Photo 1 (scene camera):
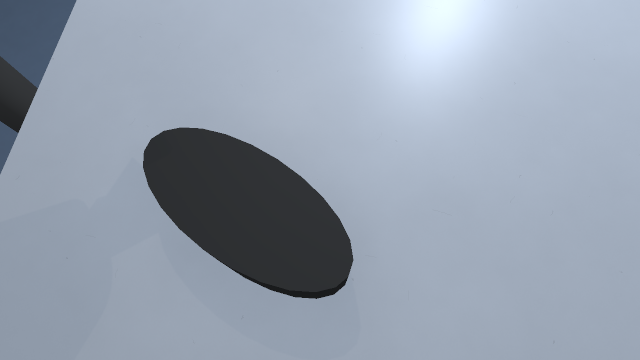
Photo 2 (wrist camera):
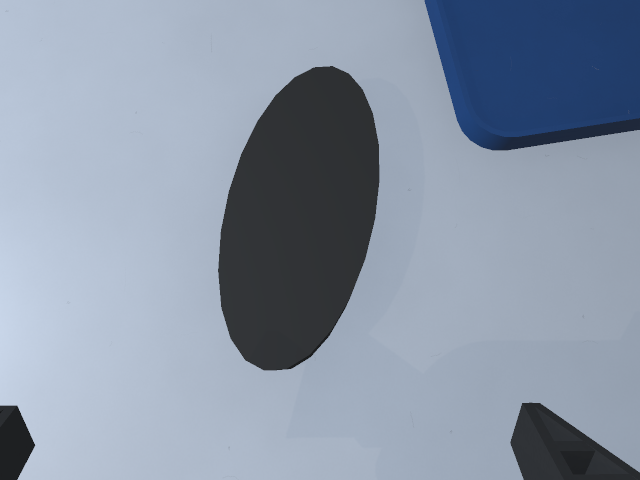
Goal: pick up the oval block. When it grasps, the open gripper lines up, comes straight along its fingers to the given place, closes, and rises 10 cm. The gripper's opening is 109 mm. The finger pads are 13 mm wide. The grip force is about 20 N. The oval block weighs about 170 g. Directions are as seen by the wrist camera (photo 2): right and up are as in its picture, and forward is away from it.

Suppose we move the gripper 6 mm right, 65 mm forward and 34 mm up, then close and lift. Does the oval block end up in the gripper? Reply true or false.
false

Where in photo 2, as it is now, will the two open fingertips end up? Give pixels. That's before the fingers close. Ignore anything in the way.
(155, 261) and (457, 260)
